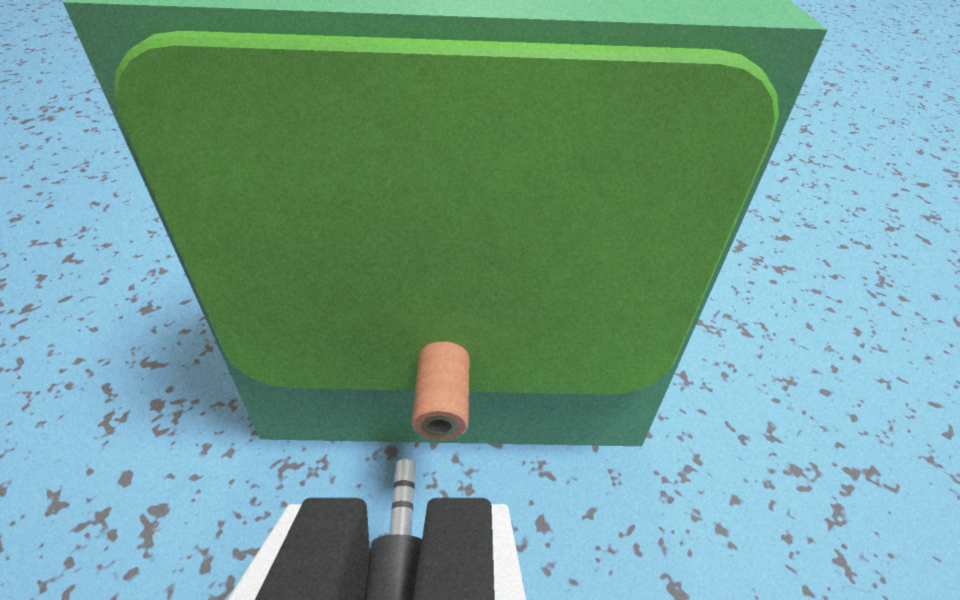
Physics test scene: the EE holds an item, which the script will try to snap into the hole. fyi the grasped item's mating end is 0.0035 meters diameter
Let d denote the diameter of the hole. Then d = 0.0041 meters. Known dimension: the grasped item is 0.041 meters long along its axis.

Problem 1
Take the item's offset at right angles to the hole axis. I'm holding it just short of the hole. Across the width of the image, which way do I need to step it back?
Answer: To the right.
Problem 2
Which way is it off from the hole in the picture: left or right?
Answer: Left
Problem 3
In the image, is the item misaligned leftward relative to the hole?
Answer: Yes
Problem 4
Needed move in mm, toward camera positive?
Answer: 5 mm
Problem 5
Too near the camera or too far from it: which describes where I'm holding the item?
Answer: Too far from it.
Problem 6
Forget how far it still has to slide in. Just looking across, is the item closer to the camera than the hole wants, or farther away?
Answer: farther away
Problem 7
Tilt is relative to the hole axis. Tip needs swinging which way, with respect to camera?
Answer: Away from the camera.
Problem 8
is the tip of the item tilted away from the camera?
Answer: no
